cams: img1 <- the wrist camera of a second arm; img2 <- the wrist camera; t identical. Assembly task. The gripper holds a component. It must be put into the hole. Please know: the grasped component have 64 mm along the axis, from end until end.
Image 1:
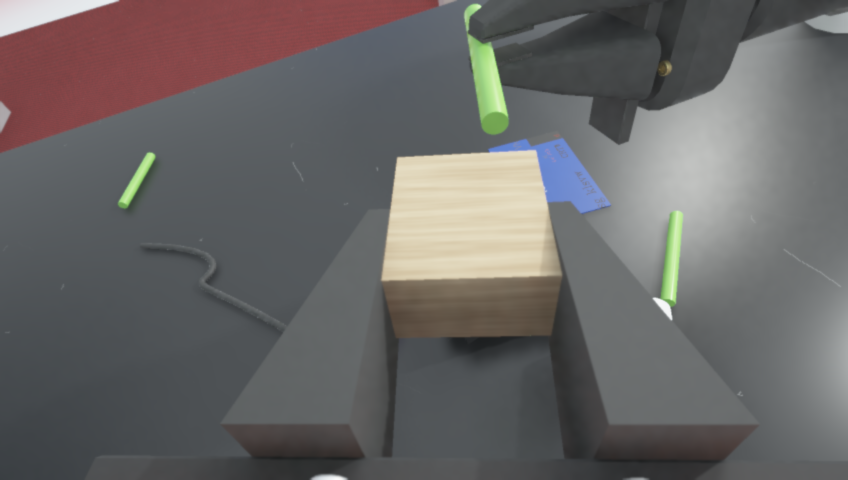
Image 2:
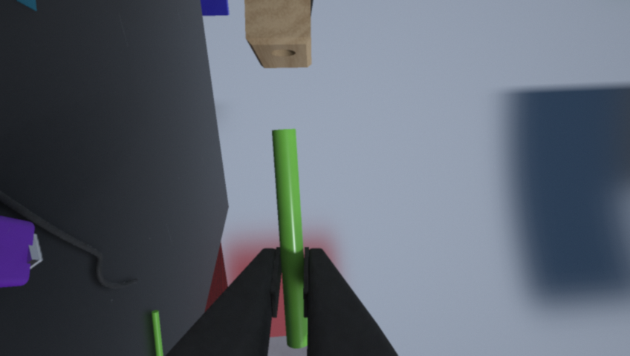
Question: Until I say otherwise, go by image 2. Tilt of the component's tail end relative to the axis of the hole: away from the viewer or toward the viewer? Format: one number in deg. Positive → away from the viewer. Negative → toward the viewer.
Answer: 3

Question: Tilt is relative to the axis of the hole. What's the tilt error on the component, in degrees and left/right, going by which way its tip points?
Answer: 3° left

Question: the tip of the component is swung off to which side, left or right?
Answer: left

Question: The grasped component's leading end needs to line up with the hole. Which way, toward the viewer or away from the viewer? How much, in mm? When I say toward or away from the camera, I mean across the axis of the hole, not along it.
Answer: away, 2.9 mm

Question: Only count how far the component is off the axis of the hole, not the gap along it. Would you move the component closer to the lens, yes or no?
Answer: No
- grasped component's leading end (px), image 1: (495, 123)
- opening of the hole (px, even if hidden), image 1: (488, 179)
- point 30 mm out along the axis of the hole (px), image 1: (482, 108)
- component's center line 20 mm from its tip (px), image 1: (487, 82)
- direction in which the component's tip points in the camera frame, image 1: [0.01, 0.75, -0.66]
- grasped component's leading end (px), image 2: (283, 129)
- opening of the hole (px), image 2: (283, 53)
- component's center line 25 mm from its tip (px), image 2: (289, 215)
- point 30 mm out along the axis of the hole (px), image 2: (285, 155)
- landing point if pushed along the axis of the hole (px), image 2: (282, 50)
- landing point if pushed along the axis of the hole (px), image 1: (501, 178)
